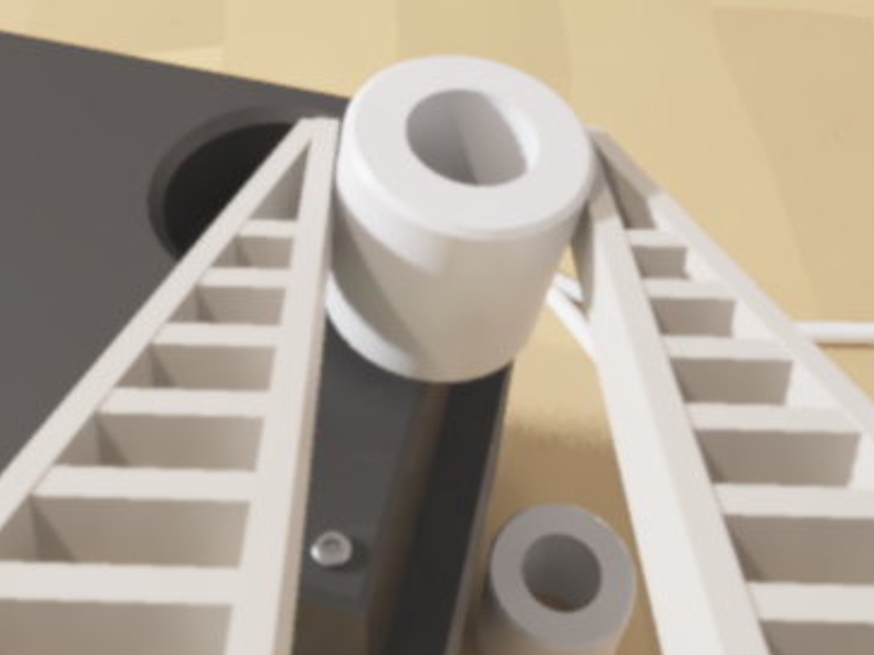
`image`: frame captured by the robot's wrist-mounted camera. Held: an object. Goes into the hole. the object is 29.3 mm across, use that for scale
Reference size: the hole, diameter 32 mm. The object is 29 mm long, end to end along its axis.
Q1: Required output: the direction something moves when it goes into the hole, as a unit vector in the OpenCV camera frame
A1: [-0.01, 0.71, 0.70]
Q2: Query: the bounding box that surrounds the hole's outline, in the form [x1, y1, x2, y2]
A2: [160, 114, 379, 277]
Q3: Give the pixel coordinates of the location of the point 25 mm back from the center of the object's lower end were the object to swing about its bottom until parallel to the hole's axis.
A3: (441, 156)
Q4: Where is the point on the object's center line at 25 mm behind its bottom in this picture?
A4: (465, 158)
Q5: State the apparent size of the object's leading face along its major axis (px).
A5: 220 px
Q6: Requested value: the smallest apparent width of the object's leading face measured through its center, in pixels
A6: 174 px
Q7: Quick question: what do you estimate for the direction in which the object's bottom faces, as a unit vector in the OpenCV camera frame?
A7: [-0.13, 0.71, 0.70]
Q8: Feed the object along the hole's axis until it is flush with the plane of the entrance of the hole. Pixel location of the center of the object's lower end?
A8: (431, 297)
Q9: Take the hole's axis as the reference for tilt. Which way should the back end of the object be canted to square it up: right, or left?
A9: It should be canted left.
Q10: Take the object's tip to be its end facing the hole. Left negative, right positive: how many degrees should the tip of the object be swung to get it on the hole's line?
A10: 7°
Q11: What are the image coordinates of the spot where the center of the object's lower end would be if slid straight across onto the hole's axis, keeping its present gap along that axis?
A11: (270, 177)
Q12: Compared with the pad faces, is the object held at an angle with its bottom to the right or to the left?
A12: Left
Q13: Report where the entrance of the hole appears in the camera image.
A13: (271, 190)
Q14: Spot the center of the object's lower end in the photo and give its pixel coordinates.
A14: (431, 285)
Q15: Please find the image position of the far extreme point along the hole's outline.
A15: (274, 113)
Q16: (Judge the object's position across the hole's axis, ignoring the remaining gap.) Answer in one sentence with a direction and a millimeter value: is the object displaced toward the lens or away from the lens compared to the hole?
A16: It is displaced 19.9 mm toward the lens.
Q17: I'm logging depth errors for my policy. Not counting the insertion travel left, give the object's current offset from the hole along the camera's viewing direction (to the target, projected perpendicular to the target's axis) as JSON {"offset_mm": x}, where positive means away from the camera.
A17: {"offset_mm": -19.9}
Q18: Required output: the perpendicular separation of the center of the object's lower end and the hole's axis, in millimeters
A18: 29.8 mm
